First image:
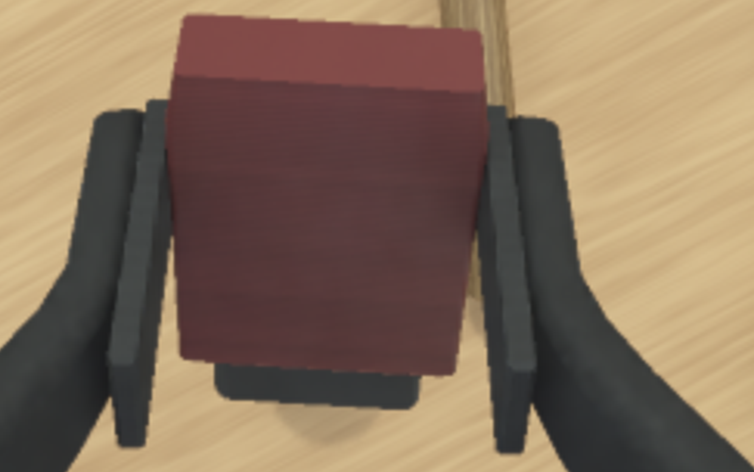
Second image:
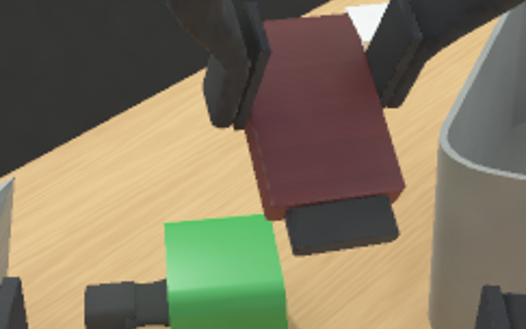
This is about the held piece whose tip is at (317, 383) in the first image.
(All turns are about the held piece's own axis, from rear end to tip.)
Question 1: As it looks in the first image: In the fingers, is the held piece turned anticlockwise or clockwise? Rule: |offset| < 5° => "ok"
ok
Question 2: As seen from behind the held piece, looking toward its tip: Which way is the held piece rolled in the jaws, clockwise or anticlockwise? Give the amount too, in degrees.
Clockwise, 2.3°
